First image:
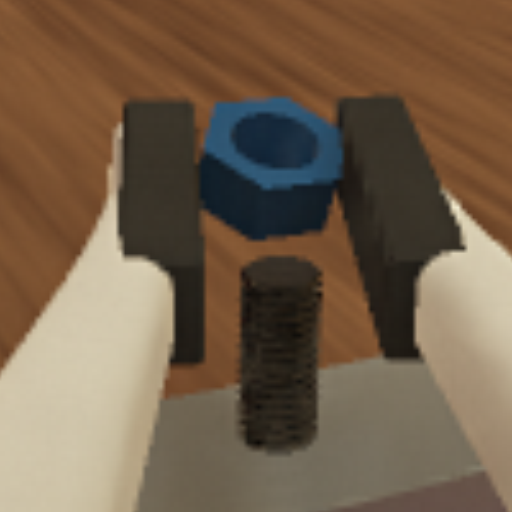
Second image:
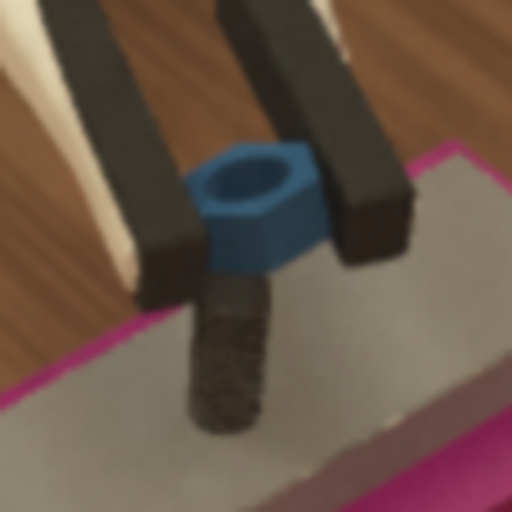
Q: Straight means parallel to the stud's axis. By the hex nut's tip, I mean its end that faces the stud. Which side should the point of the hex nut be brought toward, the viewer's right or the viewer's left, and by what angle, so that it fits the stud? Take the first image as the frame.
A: The viewer's right, 10°
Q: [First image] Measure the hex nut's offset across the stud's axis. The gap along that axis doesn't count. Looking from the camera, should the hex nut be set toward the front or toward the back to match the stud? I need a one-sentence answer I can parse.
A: It should be set toward the front.
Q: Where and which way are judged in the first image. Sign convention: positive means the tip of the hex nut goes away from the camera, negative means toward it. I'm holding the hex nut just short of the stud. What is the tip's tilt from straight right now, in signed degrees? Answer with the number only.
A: 18
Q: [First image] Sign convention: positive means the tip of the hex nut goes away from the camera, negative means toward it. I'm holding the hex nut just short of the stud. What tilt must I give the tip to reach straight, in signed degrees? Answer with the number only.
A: -18
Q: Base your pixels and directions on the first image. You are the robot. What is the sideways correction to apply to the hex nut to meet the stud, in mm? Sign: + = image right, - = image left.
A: +2.0 mm
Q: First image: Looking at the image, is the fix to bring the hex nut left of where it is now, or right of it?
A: The fix is to bring it right.
